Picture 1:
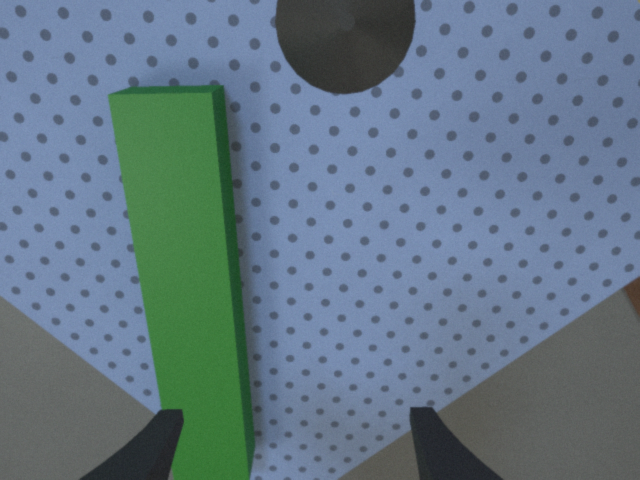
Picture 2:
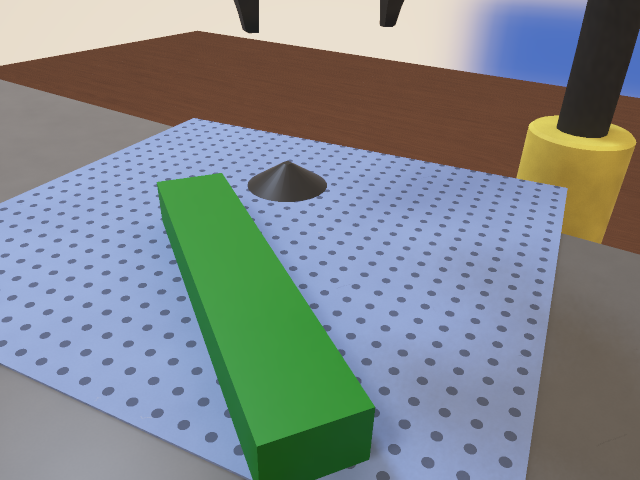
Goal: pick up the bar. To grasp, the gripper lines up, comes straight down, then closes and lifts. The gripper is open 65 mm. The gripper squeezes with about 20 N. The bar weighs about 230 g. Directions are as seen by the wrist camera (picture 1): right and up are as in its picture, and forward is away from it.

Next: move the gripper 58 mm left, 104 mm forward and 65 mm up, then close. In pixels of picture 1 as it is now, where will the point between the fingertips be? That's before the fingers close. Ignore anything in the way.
[186, 209]

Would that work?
Yes
